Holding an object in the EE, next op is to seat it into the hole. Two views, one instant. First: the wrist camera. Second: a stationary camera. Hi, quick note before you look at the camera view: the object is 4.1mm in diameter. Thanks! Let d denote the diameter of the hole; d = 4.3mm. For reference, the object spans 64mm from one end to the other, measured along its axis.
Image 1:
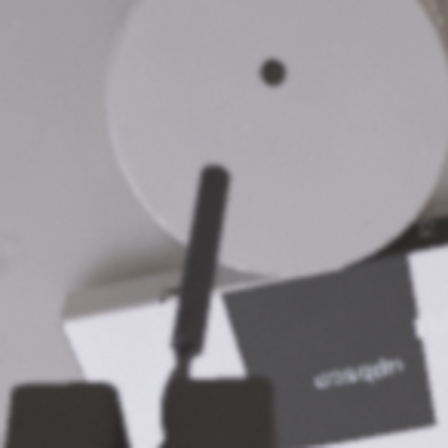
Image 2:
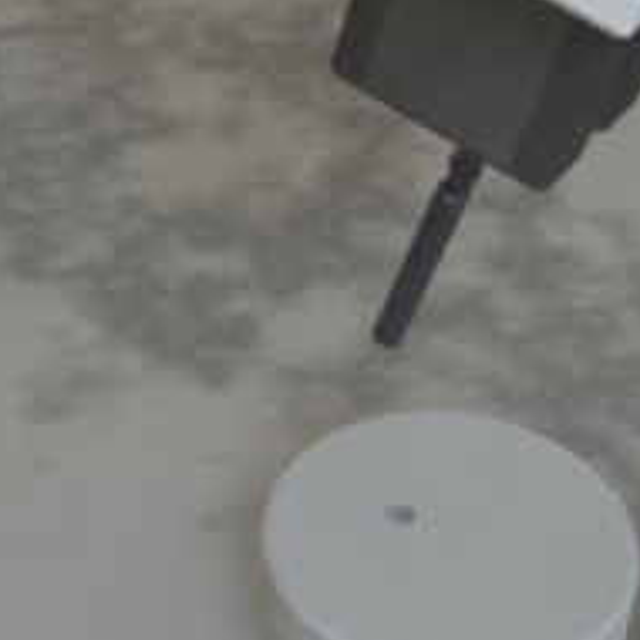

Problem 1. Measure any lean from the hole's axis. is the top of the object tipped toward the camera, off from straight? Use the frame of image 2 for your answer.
yes

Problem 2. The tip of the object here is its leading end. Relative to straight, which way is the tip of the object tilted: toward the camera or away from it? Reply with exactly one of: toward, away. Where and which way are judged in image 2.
away

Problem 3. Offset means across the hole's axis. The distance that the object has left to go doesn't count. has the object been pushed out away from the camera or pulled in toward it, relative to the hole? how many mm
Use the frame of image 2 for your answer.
pulled in toward the camera, 6 mm

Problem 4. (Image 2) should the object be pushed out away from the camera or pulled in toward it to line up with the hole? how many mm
pushed out away from the camera, 6 mm

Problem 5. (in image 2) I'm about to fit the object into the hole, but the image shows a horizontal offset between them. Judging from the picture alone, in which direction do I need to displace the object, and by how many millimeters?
Right, 4 mm.

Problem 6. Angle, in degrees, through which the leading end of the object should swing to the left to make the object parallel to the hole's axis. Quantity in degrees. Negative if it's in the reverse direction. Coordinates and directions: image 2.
-13

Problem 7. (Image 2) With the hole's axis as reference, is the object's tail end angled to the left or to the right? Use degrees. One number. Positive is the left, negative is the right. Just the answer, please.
-13

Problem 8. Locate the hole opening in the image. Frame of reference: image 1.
[273, 73]

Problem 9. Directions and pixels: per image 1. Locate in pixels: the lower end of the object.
[215, 173]

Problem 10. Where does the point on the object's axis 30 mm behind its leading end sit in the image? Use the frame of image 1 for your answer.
[185, 359]

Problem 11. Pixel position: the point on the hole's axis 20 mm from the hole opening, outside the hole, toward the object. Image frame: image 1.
[273, 125]

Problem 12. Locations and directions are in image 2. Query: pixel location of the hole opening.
[400, 514]

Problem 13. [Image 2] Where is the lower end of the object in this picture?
[386, 337]

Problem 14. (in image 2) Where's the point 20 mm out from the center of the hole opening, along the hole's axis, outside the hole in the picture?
[410, 411]

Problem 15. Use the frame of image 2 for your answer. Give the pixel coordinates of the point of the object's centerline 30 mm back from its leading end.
[458, 180]

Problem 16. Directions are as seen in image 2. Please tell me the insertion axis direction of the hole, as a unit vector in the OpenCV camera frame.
[-0.02, 0.79, 0.62]

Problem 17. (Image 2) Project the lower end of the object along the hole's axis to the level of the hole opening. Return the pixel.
[371, 541]

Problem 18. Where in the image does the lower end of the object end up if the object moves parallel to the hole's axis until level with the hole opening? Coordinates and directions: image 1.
[225, 67]
